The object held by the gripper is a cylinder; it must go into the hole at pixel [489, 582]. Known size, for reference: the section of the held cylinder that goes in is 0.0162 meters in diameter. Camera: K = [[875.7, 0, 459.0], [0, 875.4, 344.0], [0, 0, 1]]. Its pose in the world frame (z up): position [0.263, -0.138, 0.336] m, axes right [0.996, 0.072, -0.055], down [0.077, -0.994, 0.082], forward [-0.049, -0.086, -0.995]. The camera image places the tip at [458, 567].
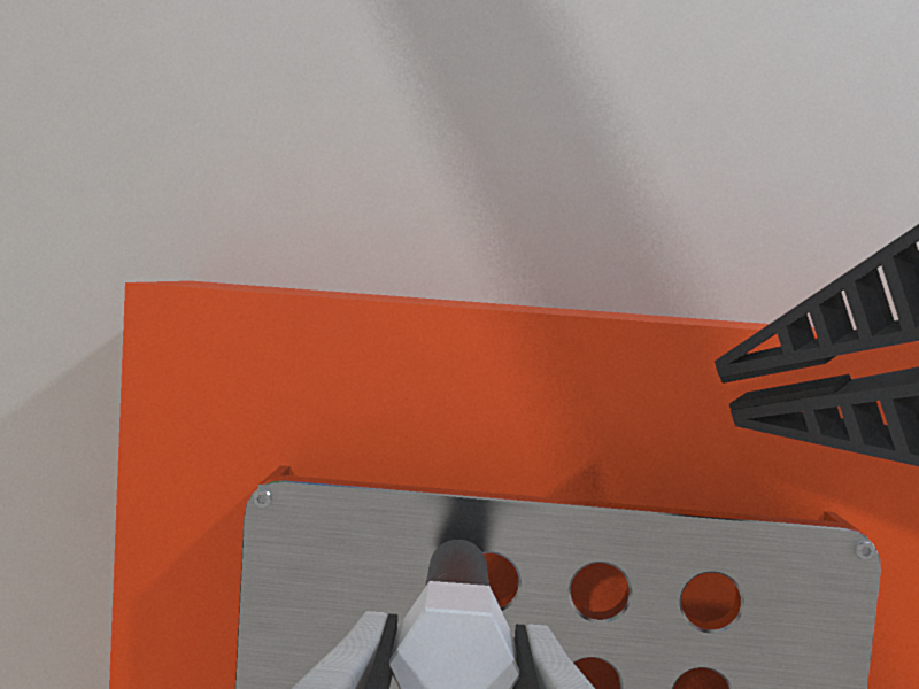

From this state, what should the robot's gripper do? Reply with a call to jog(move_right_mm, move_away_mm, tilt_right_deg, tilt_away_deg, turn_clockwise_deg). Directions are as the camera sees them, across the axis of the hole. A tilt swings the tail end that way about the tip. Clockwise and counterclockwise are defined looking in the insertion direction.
jog(9.4, 5.7, -2, 6, 0)
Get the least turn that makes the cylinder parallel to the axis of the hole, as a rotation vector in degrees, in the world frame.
[6, -2, 0]
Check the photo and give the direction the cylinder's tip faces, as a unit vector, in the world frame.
[-0.04, -0.11, -0.99]
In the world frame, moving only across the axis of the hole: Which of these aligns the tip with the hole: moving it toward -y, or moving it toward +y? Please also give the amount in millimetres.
-y, 6.0 mm
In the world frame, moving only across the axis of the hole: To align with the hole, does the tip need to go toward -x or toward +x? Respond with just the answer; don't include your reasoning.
+x
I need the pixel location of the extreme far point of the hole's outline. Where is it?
[486, 610]
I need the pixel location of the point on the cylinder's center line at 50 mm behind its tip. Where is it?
[456, 619]
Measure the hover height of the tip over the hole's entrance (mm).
7.0 mm
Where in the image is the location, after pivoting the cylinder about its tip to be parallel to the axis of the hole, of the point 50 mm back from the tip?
[445, 642]
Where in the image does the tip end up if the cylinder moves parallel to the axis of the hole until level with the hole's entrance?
[459, 559]
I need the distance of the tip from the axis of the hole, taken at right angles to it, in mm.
11.0 mm
